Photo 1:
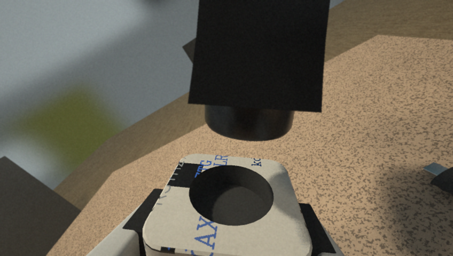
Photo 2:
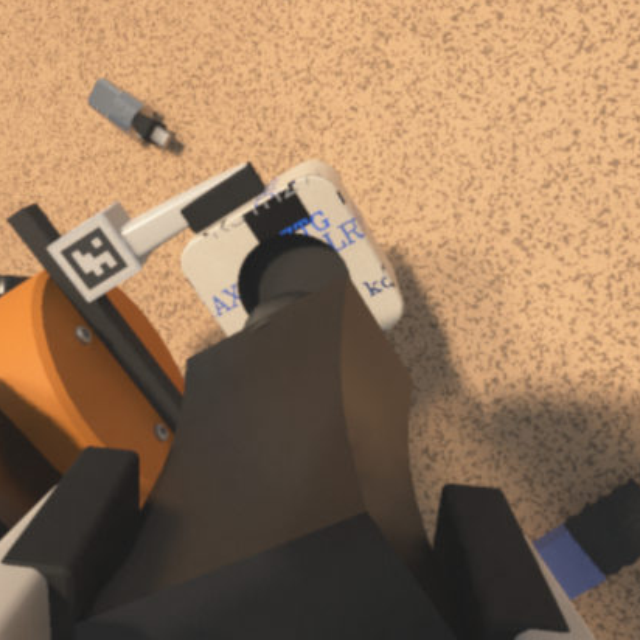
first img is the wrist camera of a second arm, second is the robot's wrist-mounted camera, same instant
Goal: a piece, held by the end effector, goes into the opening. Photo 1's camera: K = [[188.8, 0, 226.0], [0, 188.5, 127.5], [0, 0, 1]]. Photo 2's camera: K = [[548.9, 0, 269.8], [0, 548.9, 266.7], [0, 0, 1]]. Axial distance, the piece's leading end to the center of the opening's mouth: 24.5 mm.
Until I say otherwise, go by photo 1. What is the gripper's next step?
Move the piece 3.3 mm left and 1.4 mm toward the camera. Then push it straight in.

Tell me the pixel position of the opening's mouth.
[231, 189]

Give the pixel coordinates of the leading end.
[247, 122]

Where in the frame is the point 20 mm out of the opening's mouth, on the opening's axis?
[234, 137]

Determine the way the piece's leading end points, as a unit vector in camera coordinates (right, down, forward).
[-0.04, 0.91, 0.40]

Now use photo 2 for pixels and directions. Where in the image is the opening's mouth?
[293, 287]

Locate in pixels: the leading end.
[300, 343]

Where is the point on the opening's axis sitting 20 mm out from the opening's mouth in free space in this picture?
[288, 324]

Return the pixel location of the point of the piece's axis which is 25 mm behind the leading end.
[293, 417]

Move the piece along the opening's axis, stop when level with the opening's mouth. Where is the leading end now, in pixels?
[305, 295]

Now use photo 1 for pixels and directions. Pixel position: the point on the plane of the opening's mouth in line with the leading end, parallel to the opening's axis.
[241, 187]
